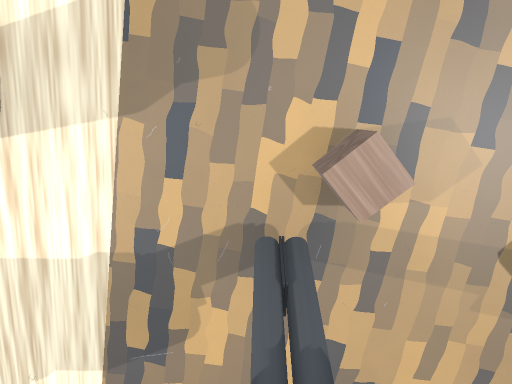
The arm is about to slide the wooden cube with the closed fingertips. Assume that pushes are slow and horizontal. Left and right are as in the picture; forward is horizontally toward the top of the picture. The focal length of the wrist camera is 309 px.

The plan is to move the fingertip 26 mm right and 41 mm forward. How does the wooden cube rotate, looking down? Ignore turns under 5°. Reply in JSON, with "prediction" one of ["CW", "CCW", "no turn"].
{"prediction": "CW"}
